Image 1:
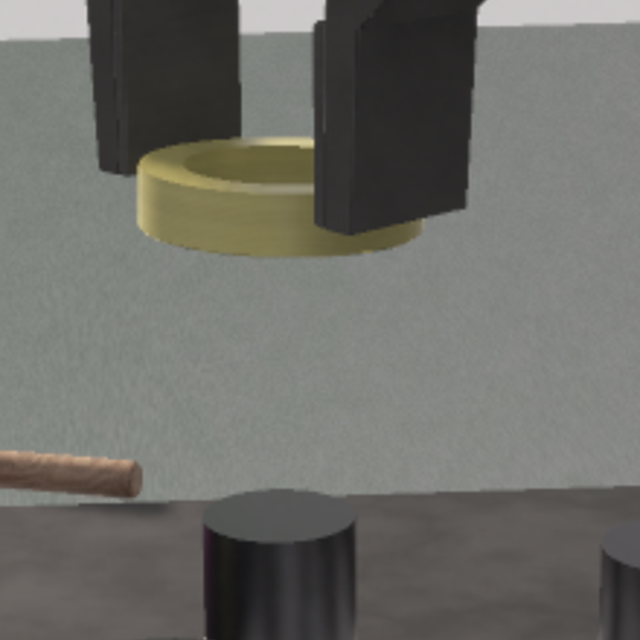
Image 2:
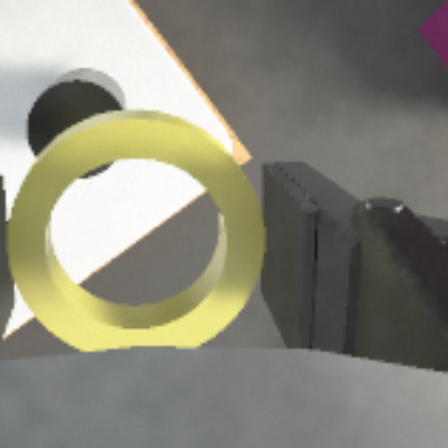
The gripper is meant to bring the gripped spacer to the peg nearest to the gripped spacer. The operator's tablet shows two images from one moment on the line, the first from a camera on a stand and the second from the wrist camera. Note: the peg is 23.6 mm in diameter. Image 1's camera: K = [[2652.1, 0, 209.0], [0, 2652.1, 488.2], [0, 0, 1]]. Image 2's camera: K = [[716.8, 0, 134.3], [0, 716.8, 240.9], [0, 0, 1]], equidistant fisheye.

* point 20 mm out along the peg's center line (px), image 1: [277, 390]

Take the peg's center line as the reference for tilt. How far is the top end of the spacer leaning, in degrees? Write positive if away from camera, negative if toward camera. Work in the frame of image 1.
+2°

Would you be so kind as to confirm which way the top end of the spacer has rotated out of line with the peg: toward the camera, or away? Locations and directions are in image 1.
Away
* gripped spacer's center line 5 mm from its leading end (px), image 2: [135, 238]

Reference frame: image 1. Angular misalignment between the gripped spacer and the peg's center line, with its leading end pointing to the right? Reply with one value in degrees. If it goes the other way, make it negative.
-2

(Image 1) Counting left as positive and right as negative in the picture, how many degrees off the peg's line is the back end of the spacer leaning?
-2°
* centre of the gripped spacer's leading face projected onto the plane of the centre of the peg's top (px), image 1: [284, 476]
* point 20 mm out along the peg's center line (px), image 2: [70, 145]

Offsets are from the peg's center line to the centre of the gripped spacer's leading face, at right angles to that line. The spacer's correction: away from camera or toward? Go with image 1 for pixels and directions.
Toward the camera.

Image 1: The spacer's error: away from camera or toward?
Away from the camera.
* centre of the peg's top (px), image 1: [278, 515]
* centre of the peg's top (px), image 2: [76, 130]
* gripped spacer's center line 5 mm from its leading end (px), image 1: [281, 194]
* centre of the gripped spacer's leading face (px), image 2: [135, 228]
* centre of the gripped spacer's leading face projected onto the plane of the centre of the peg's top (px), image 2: [133, 178]

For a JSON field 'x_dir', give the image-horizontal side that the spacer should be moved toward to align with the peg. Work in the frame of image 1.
left

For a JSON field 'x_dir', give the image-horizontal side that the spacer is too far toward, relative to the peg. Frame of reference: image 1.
right
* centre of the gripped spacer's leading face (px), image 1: [280, 225]
